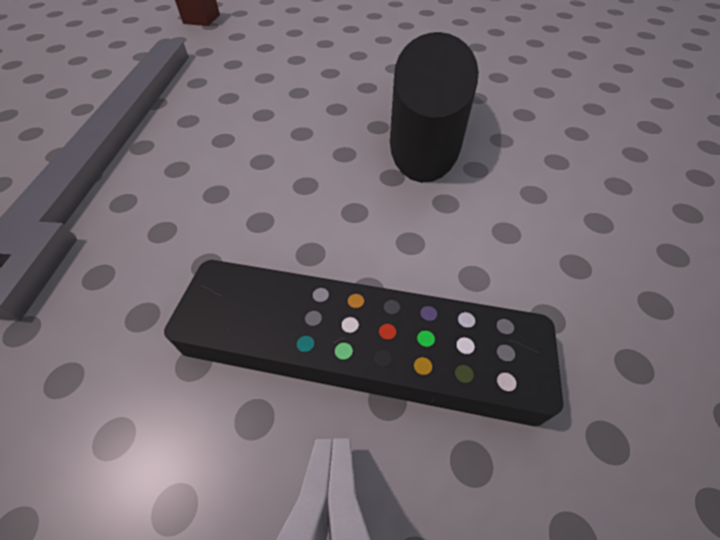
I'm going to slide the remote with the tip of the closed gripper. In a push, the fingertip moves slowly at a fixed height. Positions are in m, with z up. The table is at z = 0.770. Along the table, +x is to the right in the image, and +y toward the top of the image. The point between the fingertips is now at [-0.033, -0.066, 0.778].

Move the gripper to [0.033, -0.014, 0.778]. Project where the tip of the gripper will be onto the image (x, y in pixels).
[486, 327]

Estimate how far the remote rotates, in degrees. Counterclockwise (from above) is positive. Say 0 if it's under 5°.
24
